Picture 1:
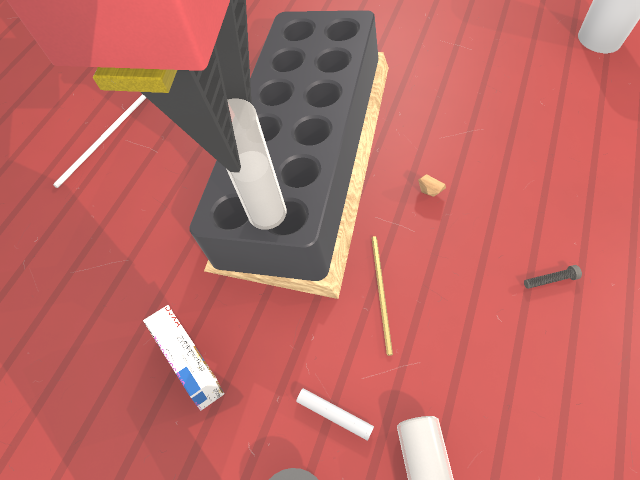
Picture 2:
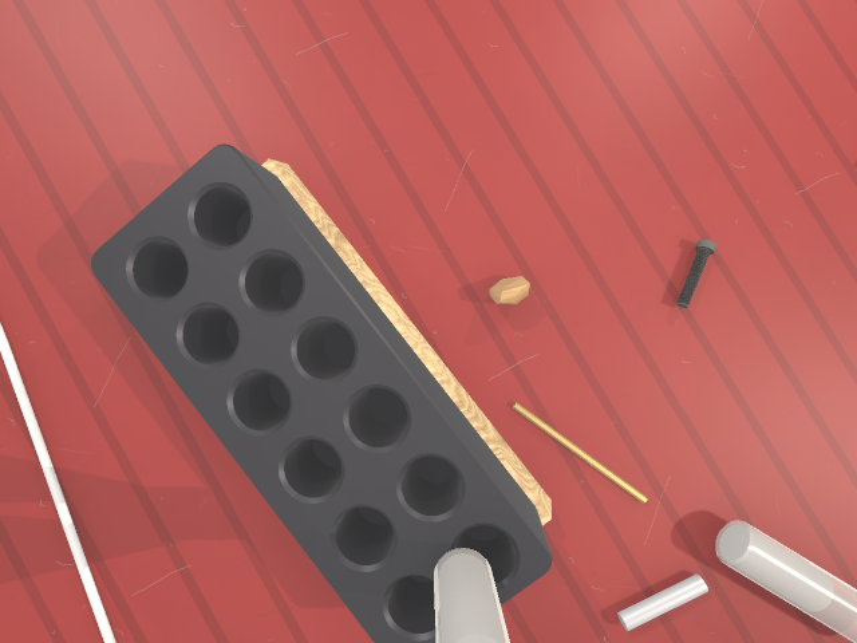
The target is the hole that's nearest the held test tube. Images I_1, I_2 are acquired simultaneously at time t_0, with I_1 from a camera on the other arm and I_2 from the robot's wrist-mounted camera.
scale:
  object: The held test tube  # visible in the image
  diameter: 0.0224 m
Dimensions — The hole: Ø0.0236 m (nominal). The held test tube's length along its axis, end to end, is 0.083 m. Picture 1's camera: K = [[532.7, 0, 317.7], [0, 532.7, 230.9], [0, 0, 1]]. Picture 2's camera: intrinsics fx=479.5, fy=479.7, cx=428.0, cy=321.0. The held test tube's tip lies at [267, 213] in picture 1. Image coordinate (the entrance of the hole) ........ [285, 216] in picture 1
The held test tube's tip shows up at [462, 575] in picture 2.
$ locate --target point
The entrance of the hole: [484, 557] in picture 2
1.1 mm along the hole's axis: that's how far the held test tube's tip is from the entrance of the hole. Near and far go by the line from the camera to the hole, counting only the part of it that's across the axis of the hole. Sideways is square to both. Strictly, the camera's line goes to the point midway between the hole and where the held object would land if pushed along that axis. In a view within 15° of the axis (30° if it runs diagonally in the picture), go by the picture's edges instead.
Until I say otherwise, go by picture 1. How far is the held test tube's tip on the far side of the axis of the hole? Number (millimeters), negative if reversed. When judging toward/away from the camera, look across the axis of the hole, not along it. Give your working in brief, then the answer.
Picture 1: tip at [267, 213], hole at [285, 216]
Picture 2: tip at [462, 575], hole at [484, 557]
Let g be the gap along the axis, d the offset away from picture 1's camera, and s the offset to the right in picture 1
s ≈ -9.1 mm
In picture 1 it looks 5.1 mm out along the axis: 0.61 g + 0.79 d + 0.02 s = 5.1
In picture 2 it looks 6.0 mm out along the axis: 0.47 g - 0.34 d - 0.82 s = 6.0
Solving: g = 1.1 mm, d = 5.8 mm
Answer: 5.8
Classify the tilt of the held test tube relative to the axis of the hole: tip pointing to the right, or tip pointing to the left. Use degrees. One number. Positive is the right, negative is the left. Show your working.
Tip at [267, 213]
50 mm back along its center line: [247, 161]
If it were straight, that would be at [243, 155]
The difference has a component of 2.4 px to the right
At about 2.02 px/mm, that's 2.4 / 2.02 = 1.2 mm
Its rear end leans asin(1.2 / 50) = 1° that way, so its tip points to the left
Answer: -1
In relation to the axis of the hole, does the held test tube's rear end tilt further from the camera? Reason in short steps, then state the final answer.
Tip at [267, 213]
50 mm back along its center line: [247, 161]
If it were straight, that would be at [243, 155]
The difference has a component of 7.0 px nearer to the camera
At about 1.45 px/mm, that's 7.0 / 1.45 = 4.8 mm
Its rear end leans asin(4.8 / 50) = 6° that way, so its tip points further from the camera
Answer: no
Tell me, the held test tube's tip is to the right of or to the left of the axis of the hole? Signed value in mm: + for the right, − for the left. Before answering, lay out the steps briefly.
Tip at [267, 213], hole at [285, 216]
Gap along the axis ≈ 1.1 mm
Pushed straight in, it lands at [268, 214]
Its miss has a component of 15.9 px to the left
Scale that way ≈ 1.74 px/mm
Offset = 15.9 / 1.74 = 9.1 mm
Answer: -9.1
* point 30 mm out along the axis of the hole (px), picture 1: [273, 183]
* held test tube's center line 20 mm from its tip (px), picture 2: [467, 608]
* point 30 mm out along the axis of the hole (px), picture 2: [487, 606]
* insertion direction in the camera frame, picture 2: [0.09, -0.03, 1.00]
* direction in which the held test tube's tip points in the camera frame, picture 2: [-0.01, -0.04, 1.00]
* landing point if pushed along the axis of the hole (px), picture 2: [462, 573]
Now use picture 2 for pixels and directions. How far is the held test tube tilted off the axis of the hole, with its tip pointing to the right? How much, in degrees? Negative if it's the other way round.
-6
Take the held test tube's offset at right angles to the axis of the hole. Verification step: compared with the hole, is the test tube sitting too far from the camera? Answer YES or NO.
YES
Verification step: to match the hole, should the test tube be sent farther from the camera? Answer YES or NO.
NO
